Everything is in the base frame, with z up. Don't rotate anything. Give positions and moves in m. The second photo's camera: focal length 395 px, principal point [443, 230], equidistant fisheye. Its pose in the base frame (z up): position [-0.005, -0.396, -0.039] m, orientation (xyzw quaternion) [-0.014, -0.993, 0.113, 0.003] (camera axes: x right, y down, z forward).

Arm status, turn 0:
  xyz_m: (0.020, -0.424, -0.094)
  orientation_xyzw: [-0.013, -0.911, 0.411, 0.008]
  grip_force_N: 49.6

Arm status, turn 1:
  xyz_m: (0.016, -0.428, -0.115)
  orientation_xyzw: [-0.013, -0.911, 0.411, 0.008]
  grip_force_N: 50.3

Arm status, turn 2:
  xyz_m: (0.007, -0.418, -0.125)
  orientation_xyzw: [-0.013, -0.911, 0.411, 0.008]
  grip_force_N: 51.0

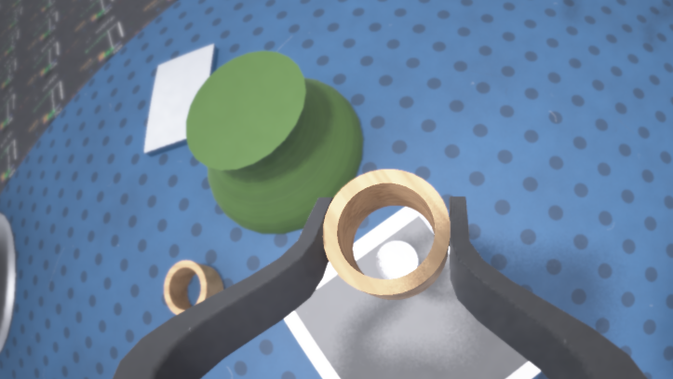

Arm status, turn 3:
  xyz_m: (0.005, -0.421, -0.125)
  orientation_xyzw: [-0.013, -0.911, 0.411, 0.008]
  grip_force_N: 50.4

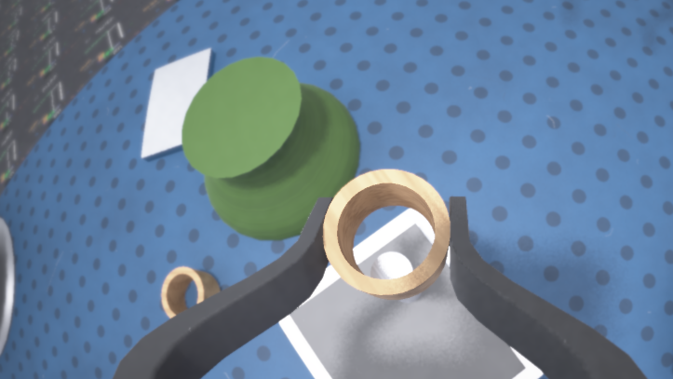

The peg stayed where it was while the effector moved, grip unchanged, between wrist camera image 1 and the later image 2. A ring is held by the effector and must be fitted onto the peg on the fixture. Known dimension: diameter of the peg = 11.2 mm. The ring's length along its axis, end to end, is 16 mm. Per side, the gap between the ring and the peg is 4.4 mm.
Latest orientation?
[-0.013, -0.911, 0.411, 0.008]
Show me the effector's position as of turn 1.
(0.016, -0.428, -0.115)
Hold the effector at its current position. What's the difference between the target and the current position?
(0.000, 0.000, 0.000)
